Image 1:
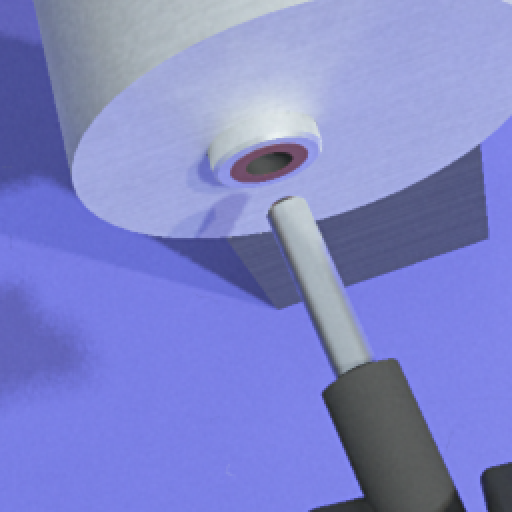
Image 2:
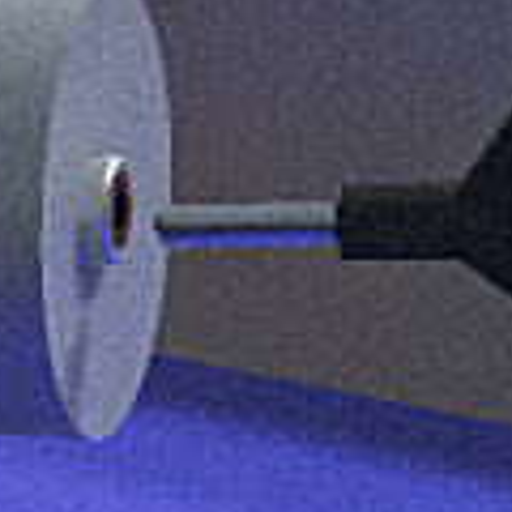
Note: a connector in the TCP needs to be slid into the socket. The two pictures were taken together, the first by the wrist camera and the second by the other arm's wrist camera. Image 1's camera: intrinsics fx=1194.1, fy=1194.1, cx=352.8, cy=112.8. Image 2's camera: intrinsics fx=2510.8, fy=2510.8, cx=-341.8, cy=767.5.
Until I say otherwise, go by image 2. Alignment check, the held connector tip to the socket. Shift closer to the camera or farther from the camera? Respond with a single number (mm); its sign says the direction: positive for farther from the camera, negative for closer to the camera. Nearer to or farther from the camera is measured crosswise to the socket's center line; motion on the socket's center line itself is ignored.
-0.4
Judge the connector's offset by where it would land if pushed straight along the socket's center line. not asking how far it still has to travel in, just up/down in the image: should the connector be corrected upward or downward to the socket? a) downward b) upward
b
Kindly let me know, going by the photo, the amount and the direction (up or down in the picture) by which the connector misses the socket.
Down, 1.5 mm
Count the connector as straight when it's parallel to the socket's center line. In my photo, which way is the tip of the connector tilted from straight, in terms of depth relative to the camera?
Toward the camera
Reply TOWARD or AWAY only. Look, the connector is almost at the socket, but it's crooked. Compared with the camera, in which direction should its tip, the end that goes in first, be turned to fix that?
AWAY
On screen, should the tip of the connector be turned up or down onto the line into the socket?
up
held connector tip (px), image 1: [283, 203]
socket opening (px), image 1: [269, 163]
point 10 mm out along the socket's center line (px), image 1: [298, 260]
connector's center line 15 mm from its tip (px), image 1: [346, 347]
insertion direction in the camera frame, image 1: [-0.29, -0.85, 0.43]
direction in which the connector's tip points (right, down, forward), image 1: [-0.39, -0.81, 0.43]
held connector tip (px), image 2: [156, 226]
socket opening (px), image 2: [120, 211]
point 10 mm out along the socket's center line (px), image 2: [219, 211]
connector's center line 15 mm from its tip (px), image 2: [310, 223]
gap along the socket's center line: 3.7 mm
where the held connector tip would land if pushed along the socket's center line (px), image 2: [120, 226]
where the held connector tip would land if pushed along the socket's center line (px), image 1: [273, 169]
